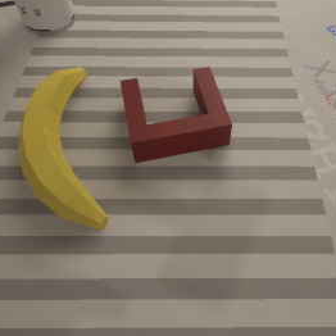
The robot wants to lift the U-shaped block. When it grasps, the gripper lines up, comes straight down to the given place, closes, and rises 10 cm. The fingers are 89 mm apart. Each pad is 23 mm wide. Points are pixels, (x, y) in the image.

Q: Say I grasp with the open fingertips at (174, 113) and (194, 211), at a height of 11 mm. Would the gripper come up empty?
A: No
